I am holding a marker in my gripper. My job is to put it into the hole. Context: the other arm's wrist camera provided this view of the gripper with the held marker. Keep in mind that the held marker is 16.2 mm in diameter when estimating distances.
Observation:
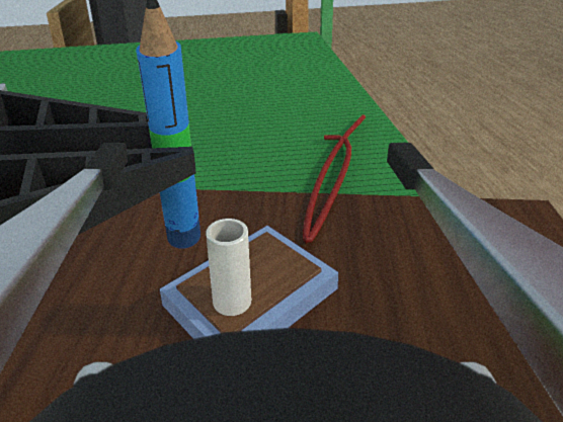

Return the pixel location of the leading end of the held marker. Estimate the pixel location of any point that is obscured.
(184, 236)

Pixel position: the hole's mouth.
(226, 230)

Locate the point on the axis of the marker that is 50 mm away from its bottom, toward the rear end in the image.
(173, 156)

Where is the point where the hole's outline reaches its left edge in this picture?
(209, 233)

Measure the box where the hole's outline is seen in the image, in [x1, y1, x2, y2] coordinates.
[209, 220, 243, 242]

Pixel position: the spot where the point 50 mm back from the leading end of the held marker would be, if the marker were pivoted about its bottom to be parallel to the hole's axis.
(172, 146)

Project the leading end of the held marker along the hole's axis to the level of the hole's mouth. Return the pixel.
(184, 240)

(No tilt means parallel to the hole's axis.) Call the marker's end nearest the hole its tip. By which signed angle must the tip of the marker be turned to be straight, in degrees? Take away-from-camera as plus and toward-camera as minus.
-9.3°

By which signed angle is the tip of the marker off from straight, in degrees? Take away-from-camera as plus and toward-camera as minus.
+9.3°

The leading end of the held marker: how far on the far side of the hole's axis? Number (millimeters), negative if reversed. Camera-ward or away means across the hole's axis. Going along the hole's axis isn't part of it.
-3

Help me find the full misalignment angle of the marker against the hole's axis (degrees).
9.3 degrees
